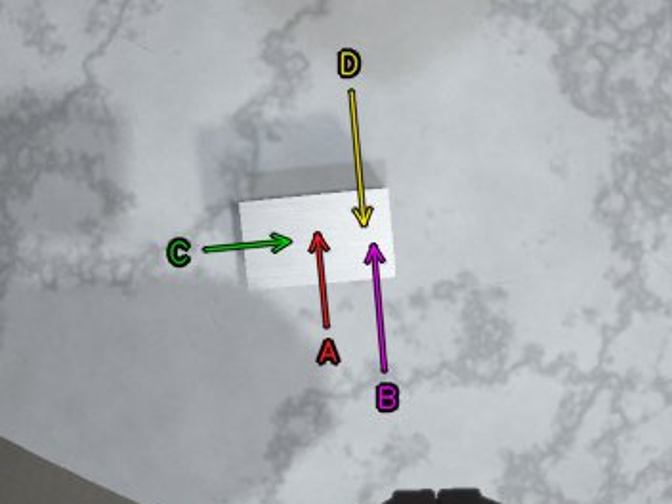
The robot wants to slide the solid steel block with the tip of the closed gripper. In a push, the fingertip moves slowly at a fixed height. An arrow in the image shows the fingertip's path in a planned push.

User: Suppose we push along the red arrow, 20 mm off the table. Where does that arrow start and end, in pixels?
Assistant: From (326, 326) to (317, 234)

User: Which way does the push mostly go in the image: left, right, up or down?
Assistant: up

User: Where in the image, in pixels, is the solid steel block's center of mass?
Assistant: (319, 236)

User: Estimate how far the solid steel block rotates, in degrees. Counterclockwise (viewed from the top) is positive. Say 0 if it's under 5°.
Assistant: 0
